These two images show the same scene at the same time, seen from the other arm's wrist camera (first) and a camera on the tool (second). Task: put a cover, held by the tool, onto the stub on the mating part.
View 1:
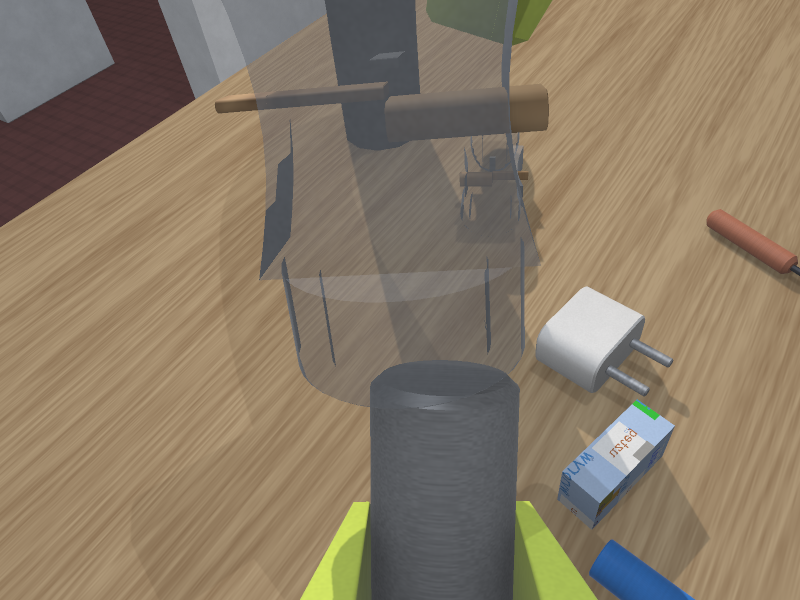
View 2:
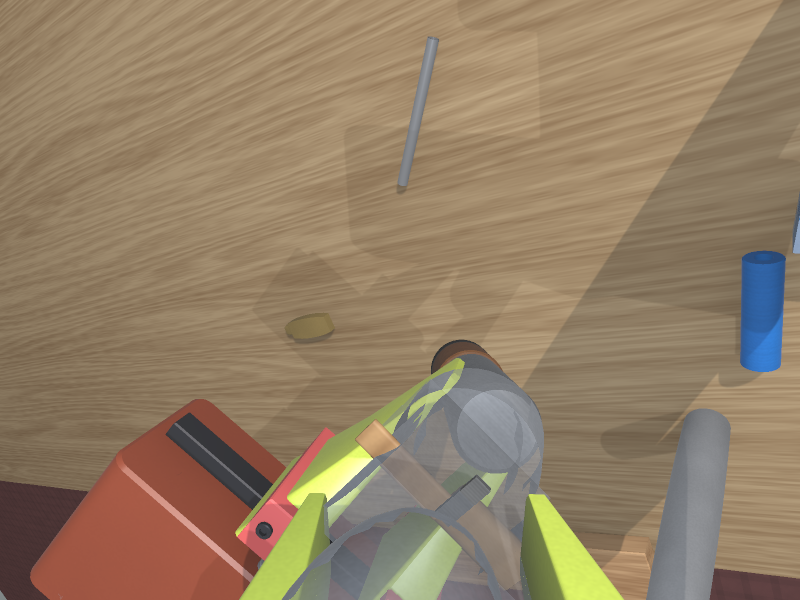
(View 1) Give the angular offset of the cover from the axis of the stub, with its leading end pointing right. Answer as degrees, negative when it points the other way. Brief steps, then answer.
Leading end at [410, 344]
30 mm back along its center line: [390, 127]
If it were straight, that would be at [411, 125]
The difference has a component of 18.7 px left
At about 7.85 px/mm, that's 18.7 / 7.85 = 2.4 mm
Its back end leans asin(2.4 / 30) = 5° that way, so its leading end points right
Answer: +5

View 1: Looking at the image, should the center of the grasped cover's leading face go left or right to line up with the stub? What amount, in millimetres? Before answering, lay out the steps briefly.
Leading end at [410, 344], stub at [444, 376]
Gap along the axis ≈ 5.7 mm
Pushed straight on, it lands at [410, 383]
Its miss has a component of 33.9 px left
Scale that way ≈ 6.87 px/mm
Offset = 33.9 / 6.87 = 4.9 mm
Answer: Right, 4.9 mm

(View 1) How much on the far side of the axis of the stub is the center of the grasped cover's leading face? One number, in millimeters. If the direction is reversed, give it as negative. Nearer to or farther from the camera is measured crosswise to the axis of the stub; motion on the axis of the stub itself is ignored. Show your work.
View 1: leading end at [410, 344], stub at [444, 376]
View 2: leading end at [473, 433], stub at [497, 429]
Let g be the gap along the axis, d the offset away from view 1's camera, and s the offset to the right in view 1
s ≈ -4.9 mm
In view 1 it looks 4.4 mm out along the axis: 0.96 g + 0.27 d + 0.01 s = 4.4
In view 2 it looks -5.2 mm across the axis (right is positive): 0.95 d + 0.3 s = -5.2
Solving: g = 5.7 mm, d = -3.9 mm
Answer: -3.9

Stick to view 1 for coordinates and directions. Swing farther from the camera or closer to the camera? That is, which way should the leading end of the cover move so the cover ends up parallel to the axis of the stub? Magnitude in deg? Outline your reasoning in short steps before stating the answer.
If it were straight, the cover would be seen about 77° from end-on
It's seen about 61° from end-on
Its back end leans 77 - 61 = 16° closer to the camera, so its leading end points farther from the camera
Answer: Closer, 16°
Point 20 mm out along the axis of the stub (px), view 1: [446, 241]
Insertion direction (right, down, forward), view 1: [0.00, 0.99, 0.15]
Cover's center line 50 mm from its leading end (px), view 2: [424, 562]
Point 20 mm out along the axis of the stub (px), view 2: [511, 452]
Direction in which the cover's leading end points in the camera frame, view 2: [0.26, -0.19, 0.95]
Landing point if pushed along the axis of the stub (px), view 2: [471, 428]

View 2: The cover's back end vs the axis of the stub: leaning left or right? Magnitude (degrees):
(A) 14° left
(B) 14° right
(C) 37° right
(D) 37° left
A

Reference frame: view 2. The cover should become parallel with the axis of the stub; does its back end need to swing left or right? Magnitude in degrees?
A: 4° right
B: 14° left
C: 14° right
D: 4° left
C

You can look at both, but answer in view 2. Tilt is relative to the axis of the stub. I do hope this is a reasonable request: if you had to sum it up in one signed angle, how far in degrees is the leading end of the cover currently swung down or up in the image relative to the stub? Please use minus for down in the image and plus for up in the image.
+9°

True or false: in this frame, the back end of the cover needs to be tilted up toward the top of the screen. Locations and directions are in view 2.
True
